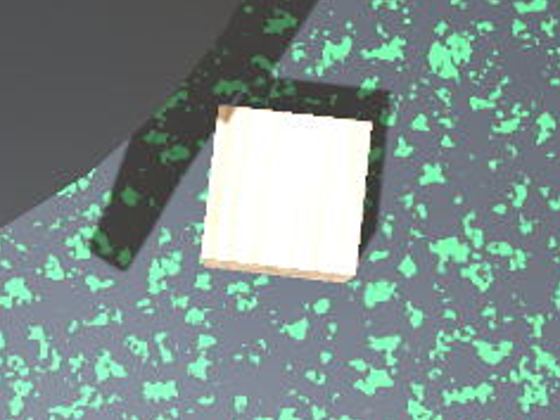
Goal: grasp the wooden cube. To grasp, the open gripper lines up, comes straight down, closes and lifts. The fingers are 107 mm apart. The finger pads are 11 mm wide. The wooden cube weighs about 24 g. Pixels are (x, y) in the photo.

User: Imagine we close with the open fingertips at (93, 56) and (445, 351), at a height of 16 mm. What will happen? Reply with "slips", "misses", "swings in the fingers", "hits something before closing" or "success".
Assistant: success
